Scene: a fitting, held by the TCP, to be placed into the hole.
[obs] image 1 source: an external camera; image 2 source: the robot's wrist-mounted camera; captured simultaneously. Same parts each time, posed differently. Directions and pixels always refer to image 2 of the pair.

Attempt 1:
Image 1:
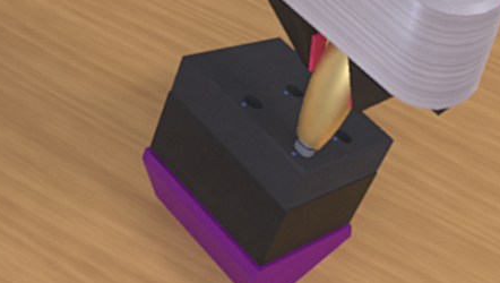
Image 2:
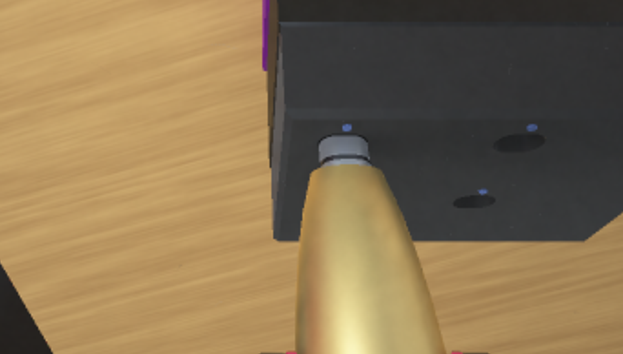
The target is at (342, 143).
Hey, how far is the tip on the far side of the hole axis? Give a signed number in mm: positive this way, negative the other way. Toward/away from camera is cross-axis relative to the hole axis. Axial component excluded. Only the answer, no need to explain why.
0.0
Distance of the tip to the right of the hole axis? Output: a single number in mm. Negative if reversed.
0.0

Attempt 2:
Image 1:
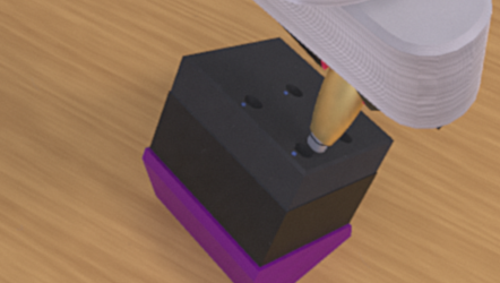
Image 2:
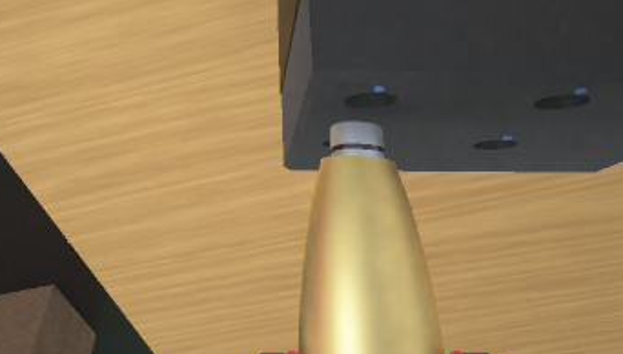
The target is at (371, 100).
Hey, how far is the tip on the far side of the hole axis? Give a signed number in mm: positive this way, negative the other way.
3.6
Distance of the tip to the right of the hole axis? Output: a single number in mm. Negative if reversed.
-3.5

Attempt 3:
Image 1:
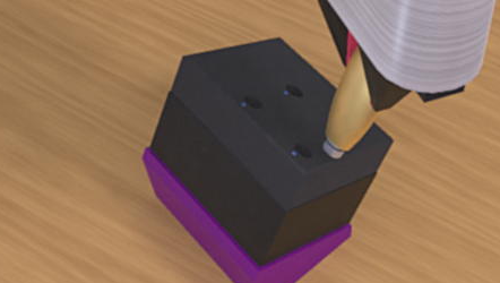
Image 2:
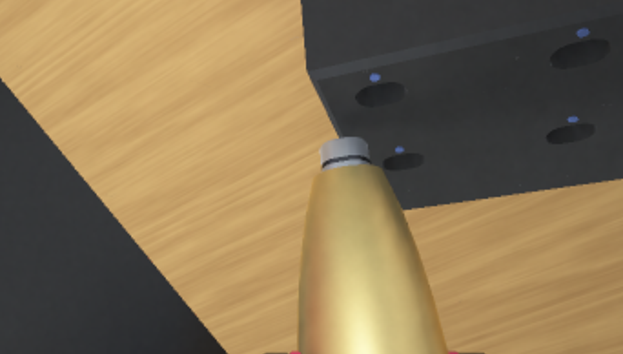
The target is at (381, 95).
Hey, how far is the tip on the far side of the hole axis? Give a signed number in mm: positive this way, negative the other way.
8.1
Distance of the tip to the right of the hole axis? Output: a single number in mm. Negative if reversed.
-9.6

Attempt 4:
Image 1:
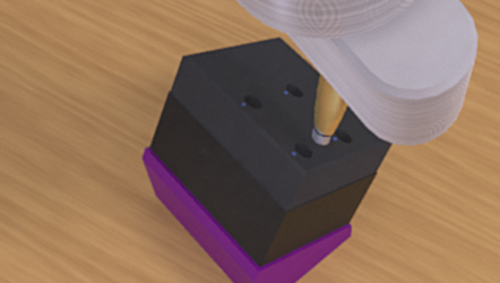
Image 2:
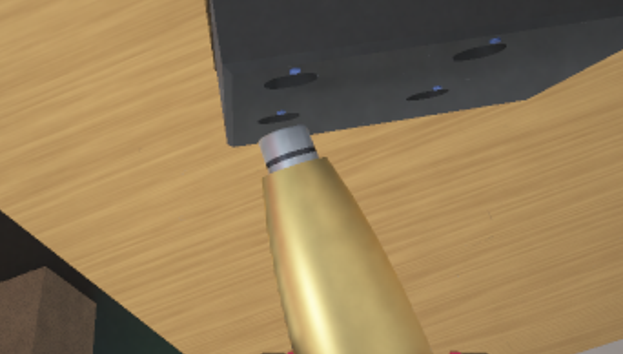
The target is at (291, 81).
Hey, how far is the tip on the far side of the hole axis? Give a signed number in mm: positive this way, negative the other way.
4.0
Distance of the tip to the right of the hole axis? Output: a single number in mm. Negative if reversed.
-3.6
